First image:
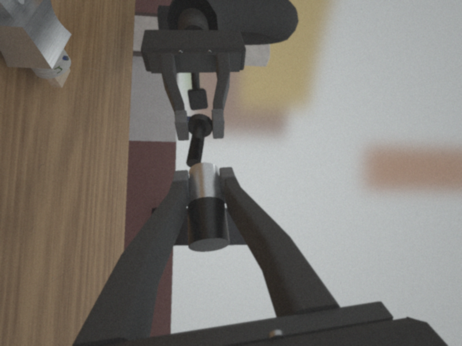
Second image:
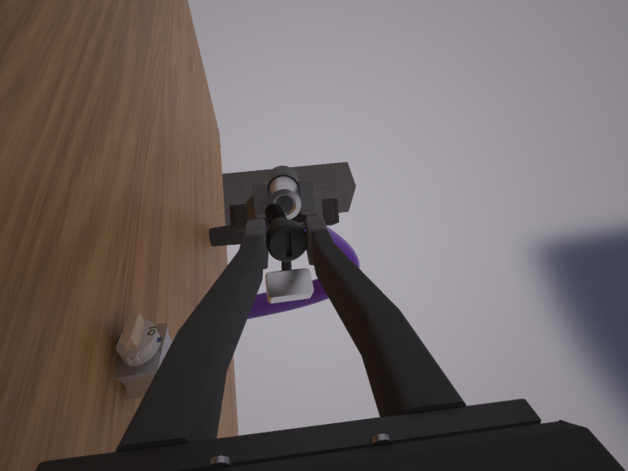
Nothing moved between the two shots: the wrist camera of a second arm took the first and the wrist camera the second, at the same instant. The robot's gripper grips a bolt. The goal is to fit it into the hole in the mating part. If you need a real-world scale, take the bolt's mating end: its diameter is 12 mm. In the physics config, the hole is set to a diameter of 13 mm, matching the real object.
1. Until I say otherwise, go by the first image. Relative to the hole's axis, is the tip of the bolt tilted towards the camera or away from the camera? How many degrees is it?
0°
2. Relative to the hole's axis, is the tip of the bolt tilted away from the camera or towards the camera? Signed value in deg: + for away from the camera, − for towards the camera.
0
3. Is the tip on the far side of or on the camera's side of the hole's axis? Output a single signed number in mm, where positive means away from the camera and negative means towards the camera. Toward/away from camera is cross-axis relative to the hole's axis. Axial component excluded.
-1
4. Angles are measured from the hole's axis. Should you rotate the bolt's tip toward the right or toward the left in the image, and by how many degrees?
Toward the right, 10°
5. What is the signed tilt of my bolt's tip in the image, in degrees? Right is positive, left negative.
-10°
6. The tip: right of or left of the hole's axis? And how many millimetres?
left, 8 mm
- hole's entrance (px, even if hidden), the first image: (203, 171)
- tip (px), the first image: (193, 164)
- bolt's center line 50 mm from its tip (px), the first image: (200, 122)
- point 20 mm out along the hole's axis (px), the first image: (202, 152)
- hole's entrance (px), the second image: (284, 205)
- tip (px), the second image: (273, 211)
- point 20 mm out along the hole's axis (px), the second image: (285, 216)
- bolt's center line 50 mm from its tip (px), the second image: (288, 244)
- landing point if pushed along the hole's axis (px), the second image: (273, 207)
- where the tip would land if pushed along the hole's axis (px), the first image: (193, 171)
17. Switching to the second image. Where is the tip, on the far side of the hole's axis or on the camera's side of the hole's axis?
far side
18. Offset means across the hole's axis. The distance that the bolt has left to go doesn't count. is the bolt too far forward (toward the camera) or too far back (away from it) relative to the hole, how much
too far back, 1 mm
